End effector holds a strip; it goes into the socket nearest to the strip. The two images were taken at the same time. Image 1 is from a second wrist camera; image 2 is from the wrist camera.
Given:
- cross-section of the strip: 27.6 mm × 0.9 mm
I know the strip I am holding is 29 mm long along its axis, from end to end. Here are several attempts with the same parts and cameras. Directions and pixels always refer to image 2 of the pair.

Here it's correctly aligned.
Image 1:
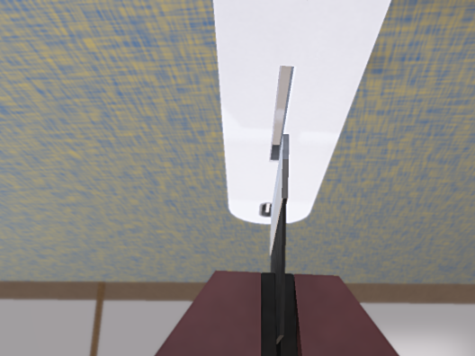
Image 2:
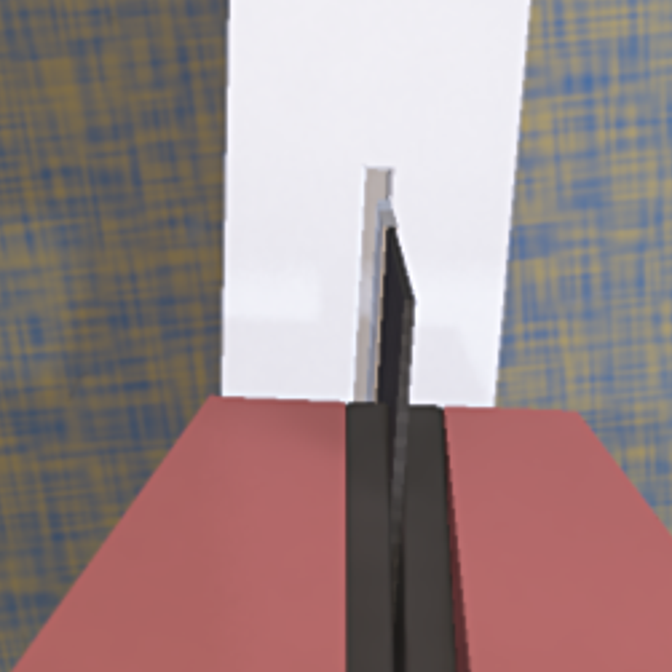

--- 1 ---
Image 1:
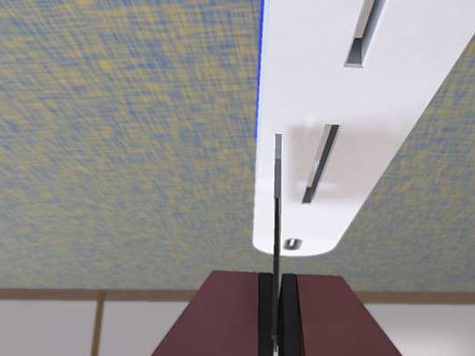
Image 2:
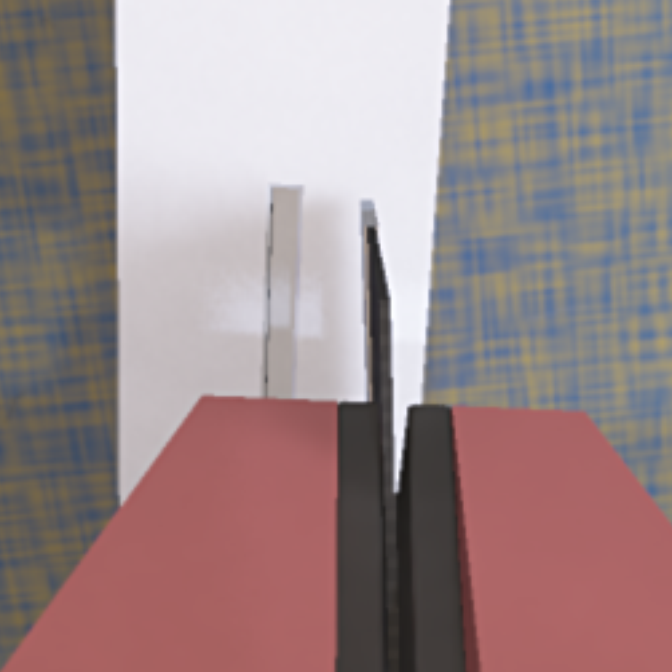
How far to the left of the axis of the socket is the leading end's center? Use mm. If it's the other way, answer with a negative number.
-6.7
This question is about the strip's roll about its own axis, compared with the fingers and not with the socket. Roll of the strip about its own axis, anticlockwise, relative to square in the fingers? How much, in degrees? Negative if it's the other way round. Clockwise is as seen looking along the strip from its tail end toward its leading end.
5
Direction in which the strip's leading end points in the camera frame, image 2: [-0.04, -0.32, 0.94]

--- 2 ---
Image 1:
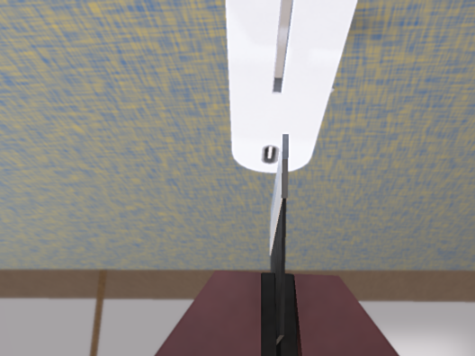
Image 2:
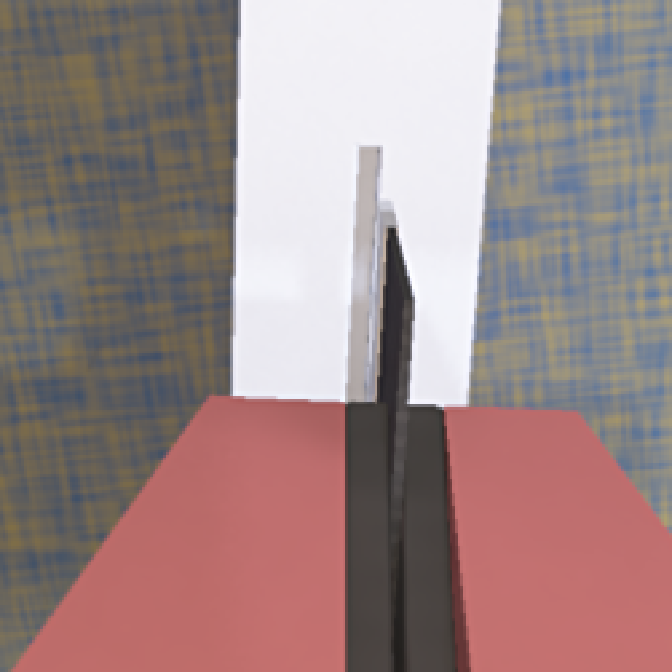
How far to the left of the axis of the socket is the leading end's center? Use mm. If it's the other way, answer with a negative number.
-0.3
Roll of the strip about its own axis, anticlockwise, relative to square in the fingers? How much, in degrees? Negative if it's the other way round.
0
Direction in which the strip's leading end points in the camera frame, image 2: [-0.04, -0.32, 0.95]

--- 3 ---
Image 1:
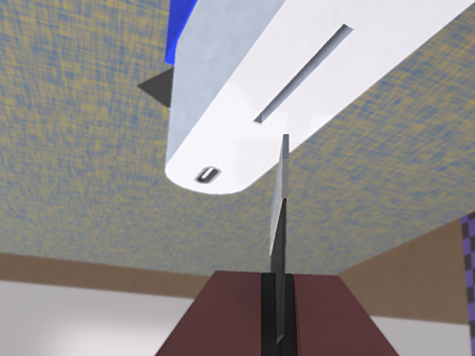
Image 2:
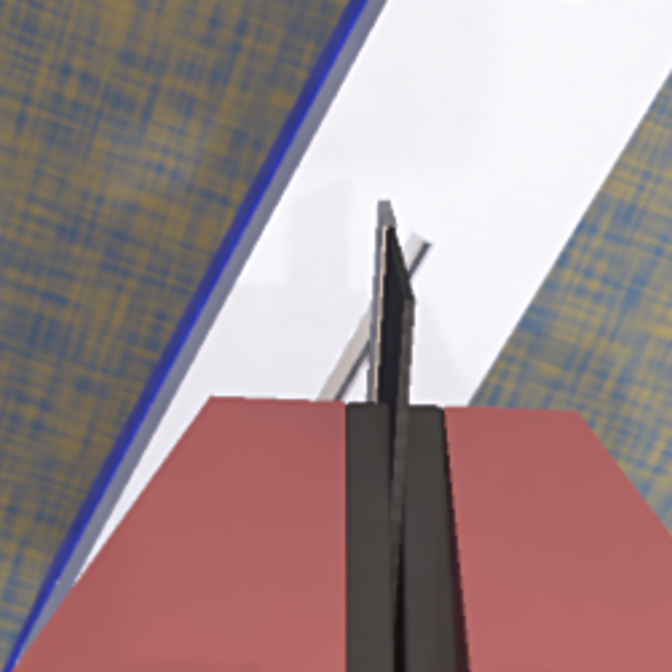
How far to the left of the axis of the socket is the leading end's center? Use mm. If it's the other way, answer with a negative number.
-2.8
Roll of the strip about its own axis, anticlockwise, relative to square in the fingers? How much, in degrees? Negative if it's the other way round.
0
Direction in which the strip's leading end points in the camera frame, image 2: [-0.04, -0.32, 0.94]

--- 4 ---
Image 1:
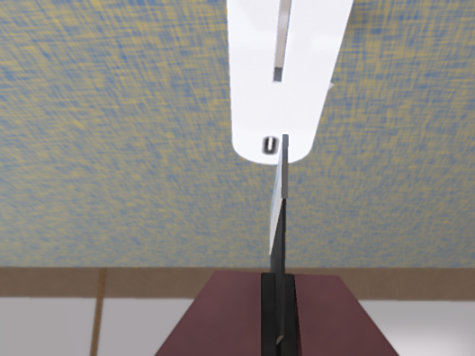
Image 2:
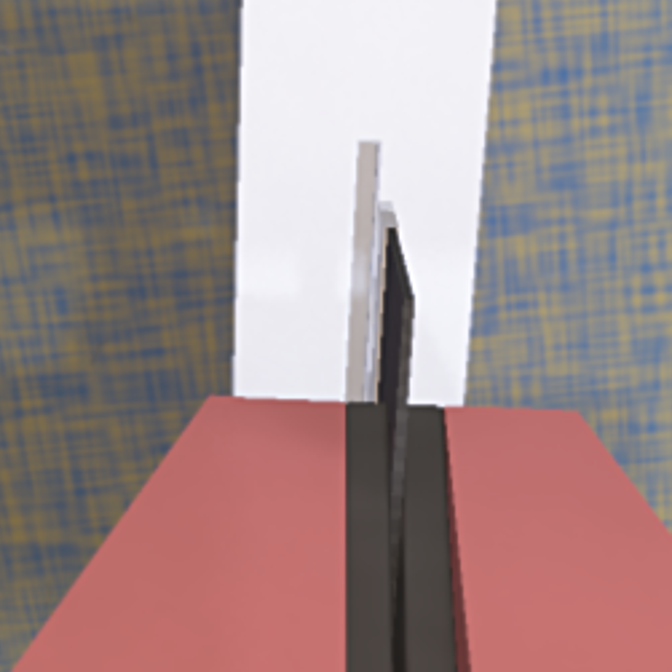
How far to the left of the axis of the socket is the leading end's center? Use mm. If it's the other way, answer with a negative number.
-0.3
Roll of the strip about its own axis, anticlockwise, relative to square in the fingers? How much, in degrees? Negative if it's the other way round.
0
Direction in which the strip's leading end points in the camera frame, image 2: [-0.04, -0.32, 0.95]

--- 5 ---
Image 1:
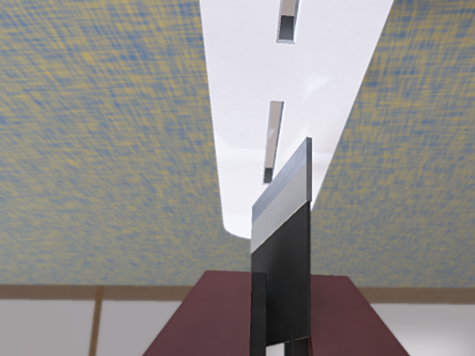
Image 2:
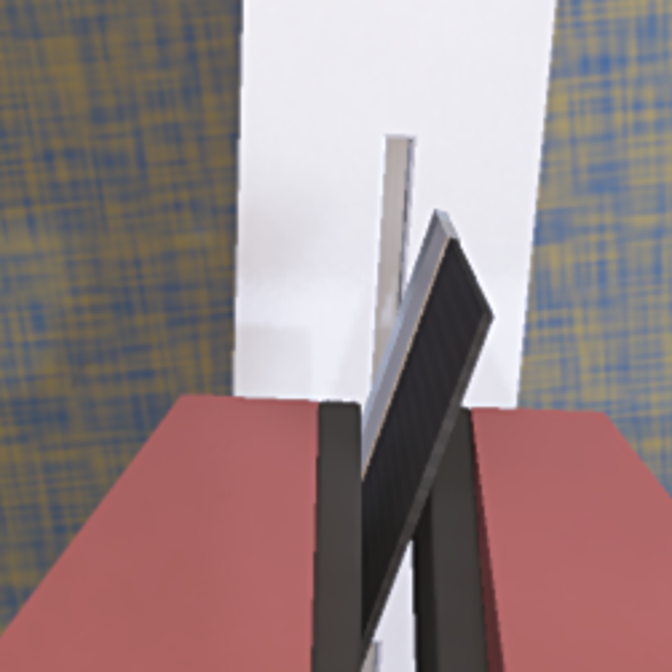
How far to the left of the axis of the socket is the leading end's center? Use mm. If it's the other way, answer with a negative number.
1.5
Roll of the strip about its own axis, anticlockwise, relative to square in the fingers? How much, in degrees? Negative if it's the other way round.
-16
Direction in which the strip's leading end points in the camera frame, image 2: [-0.04, -0.32, 0.95]
